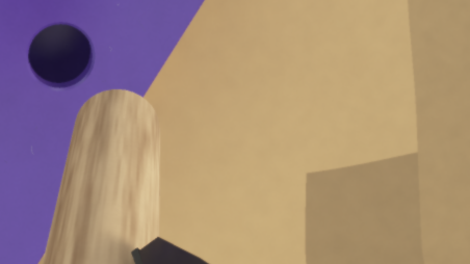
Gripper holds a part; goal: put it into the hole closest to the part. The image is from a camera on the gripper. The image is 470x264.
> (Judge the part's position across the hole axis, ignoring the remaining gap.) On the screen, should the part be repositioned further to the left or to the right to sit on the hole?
It should be repositioned further to the left.

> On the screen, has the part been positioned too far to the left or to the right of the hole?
It has been positioned too far to the right.

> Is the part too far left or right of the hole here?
right

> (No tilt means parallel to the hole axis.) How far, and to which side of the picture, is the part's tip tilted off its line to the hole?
8° to the right

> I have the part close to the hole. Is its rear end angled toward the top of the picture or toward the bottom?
Bottom

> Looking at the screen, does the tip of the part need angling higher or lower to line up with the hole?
Lower

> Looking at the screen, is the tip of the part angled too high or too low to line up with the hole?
Too high
